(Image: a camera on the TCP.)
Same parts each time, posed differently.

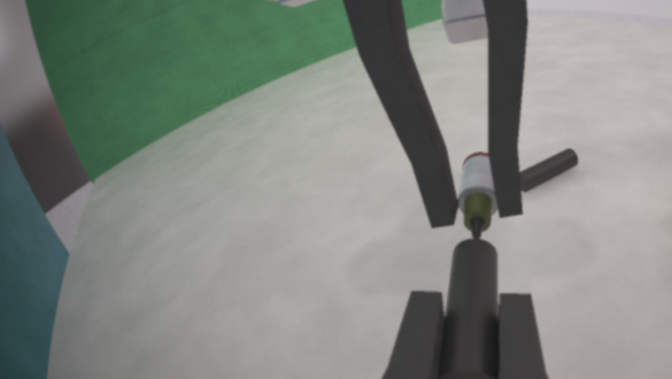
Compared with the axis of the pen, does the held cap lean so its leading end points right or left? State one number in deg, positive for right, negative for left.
0
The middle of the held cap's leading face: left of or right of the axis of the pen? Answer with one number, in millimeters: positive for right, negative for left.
0.0
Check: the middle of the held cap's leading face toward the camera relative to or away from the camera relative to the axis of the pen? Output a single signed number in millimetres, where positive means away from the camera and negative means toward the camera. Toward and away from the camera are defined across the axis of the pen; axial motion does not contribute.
0.0
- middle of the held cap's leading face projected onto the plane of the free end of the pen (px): [476, 235]

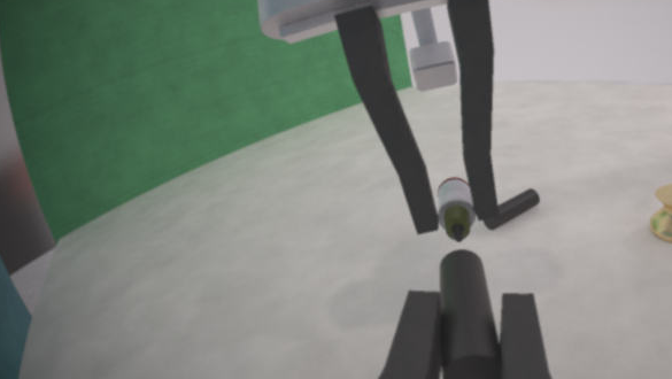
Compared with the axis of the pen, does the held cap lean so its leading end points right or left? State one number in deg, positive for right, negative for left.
0
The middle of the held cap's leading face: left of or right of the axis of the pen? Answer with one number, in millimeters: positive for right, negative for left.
-0.2
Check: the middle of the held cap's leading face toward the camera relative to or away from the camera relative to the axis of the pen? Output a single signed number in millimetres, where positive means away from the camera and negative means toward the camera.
-0.1
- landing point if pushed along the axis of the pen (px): [458, 238]

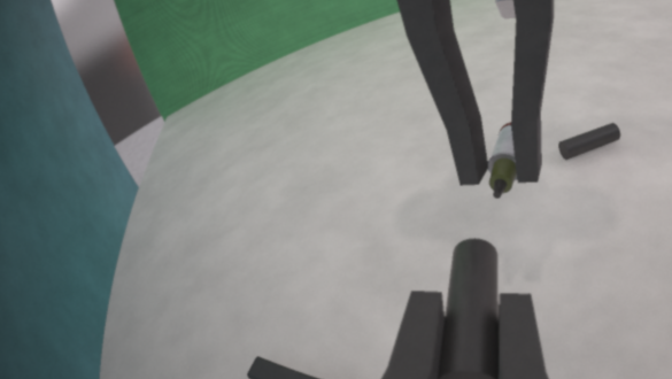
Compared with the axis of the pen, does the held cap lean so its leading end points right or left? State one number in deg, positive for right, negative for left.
-9
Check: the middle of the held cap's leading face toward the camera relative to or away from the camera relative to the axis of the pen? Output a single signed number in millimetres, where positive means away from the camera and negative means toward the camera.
-5.4
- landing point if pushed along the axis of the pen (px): [497, 185]

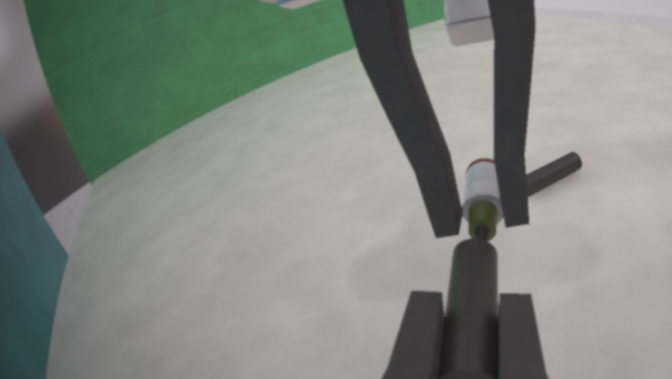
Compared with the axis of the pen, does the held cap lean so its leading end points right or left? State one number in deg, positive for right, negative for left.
0
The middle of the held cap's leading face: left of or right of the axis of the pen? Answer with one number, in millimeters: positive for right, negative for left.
-2.2
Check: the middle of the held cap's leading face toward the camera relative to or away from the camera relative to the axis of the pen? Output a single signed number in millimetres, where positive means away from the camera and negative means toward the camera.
-0.4
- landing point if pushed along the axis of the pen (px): [475, 244]

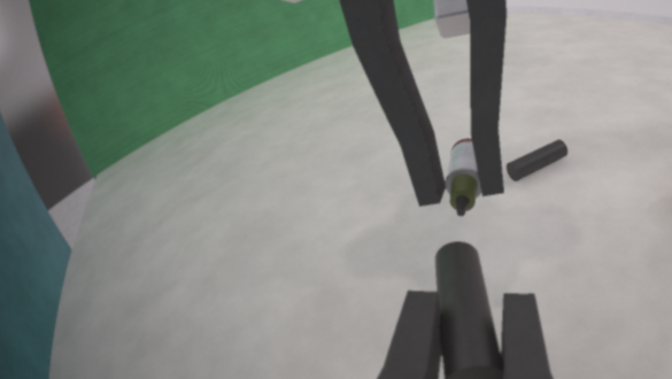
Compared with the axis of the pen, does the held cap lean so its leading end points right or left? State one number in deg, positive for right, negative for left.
-9
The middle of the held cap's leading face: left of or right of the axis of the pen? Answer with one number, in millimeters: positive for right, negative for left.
0.5
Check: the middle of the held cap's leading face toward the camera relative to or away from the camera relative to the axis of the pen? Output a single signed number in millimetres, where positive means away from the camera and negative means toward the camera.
2.7
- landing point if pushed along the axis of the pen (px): [461, 218]

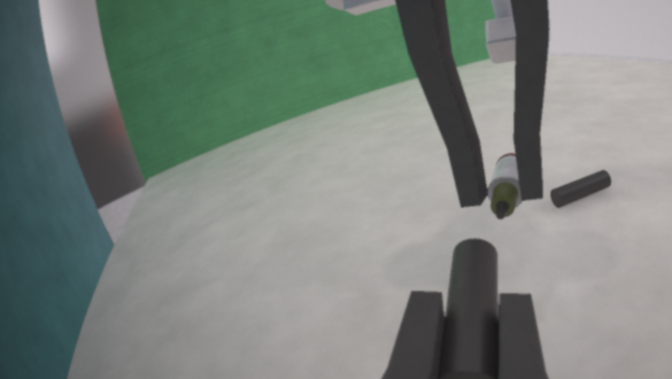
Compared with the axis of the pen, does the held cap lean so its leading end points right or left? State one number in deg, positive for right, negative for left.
-9
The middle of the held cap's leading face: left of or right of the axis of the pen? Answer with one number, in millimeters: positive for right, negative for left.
-5.3
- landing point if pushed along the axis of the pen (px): [488, 214]

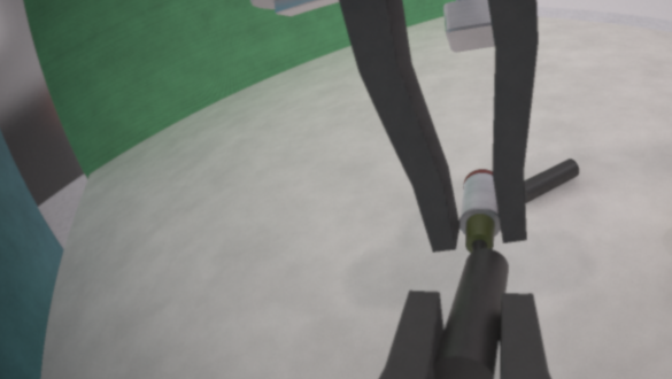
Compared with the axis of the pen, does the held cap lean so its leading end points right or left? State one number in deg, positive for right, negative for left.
6
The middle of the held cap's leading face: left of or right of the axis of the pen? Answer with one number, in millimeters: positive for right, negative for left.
3.2
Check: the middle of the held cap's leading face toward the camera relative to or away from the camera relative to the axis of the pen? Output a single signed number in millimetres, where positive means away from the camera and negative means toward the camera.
0.1
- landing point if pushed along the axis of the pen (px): [487, 260]

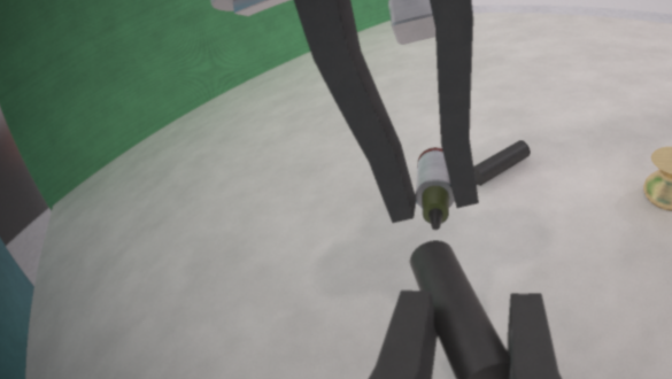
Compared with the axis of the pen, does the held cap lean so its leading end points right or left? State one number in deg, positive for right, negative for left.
-16
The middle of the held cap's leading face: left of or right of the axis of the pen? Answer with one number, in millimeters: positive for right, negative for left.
-1.8
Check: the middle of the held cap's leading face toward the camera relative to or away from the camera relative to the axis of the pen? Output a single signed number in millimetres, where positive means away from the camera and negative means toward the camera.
-0.5
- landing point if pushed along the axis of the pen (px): [431, 225]
